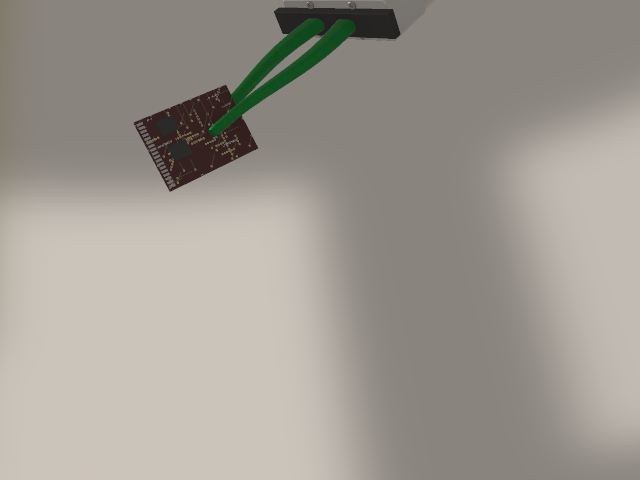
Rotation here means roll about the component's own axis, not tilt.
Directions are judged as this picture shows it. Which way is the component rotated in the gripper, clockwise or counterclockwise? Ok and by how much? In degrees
Counterclockwise, 25°
